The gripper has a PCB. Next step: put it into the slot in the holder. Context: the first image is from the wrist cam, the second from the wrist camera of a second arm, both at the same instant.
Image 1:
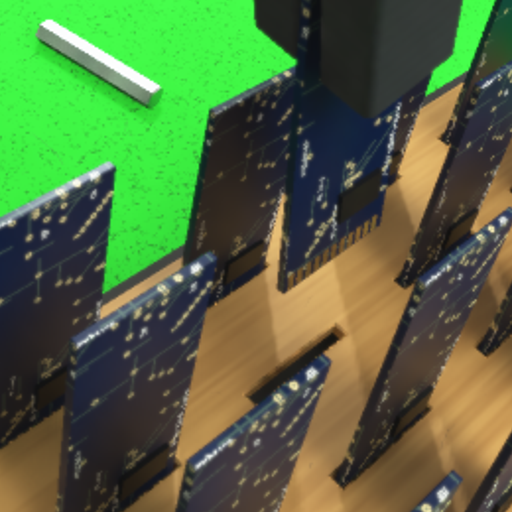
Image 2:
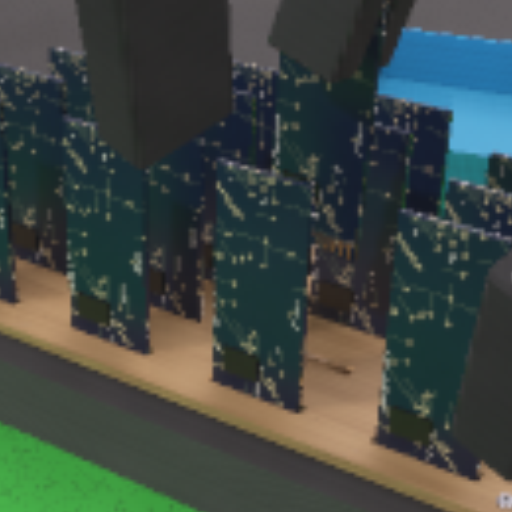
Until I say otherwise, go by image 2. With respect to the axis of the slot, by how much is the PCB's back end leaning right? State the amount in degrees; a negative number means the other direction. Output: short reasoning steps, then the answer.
Bottom at (312, 243)
30 mm back along its center line: (323, 122)
If it were straight, that would be at (320, 116)
The difference has a component of 3.4 px right
At about 4.64 px/mm, that's 3.4 / 4.64 = 0.7 mm
Its back end leans asin(0.7 / 30) = 1° that way, so its bottom points left
Final answer: 1

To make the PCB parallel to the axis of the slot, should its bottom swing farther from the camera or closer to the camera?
Closer

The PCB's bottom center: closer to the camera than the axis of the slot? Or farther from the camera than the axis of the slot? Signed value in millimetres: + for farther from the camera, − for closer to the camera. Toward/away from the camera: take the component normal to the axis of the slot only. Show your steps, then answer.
Image 2: bottom at (312, 243), slot at (305, 356)
Image 1: bottom at (330, 256), slot at (297, 362)
Let g be the gap along the axis, d the offset away from image 2's camera, and s the offset to the right in image 2
s ≈ -0.2 mm
In image 2 it looks 26.0 mm out along the axis: 0.87 g + 0.49 d = 26.0
In image 1 it looks -0.2 mm across the axis (right is positive): 1.0 d + 0.02 s = -0.2
Solving: g = 30.0 mm, d = -0.2 mm
Final answer: -0.2

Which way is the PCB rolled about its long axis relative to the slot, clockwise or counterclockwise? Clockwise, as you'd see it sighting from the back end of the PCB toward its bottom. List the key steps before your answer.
Across its bottom, its midline runs from (270, 226) to (355, 260)
Matched to the slot, that would run from (269, 226) to (356, 260)
So it's rolled about 2° clockwise
Final answer: Clockwise
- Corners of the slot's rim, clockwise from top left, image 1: (245, 393), (335, 324), (346, 333), (256, 404)
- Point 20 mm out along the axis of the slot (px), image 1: (318, 295)
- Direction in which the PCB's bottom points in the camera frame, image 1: [-0.07, 0.75, 0.66]
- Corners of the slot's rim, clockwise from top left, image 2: (259, 343), (266, 339), (352, 369), (346, 374)
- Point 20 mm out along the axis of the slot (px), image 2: (310, 282)
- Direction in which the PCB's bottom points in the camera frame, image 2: [-0.06, 0.81, 0.59]
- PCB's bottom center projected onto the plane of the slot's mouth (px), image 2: (304, 356)
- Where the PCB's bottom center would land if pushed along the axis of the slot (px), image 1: (296, 361)
